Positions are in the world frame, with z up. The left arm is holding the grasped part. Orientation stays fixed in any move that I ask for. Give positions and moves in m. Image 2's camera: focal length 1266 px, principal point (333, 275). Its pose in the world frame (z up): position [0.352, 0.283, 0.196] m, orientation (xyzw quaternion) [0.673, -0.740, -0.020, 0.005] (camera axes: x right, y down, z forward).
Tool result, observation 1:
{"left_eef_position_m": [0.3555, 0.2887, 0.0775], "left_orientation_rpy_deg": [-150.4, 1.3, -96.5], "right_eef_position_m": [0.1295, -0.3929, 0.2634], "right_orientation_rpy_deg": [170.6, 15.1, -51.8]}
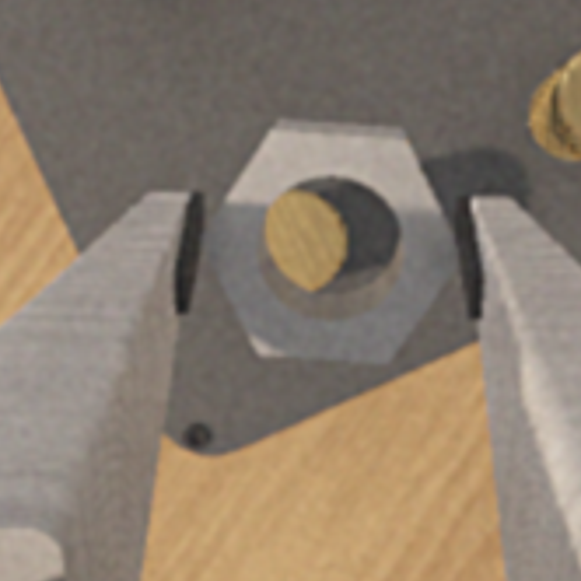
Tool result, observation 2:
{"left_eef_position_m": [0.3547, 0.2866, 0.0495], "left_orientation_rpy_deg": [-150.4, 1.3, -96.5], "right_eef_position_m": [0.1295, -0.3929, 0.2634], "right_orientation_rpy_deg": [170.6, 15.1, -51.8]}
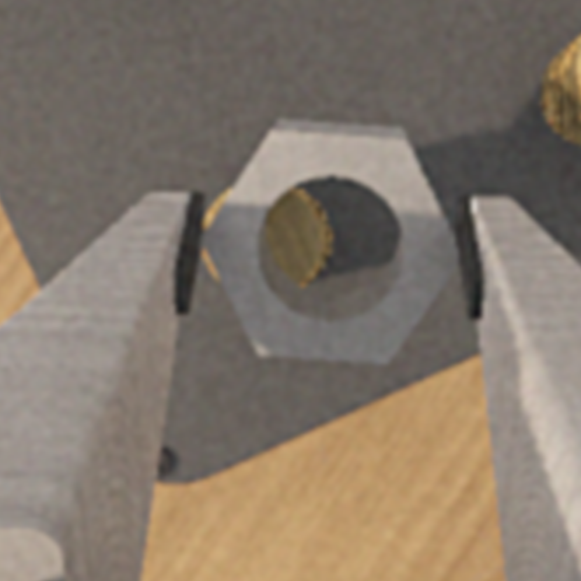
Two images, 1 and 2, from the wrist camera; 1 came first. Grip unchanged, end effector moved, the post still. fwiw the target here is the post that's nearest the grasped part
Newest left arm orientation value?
[-150.4, 1.3, -96.5]

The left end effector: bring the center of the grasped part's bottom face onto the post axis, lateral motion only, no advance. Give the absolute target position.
[0.3541, 0.2956, 0.0495]
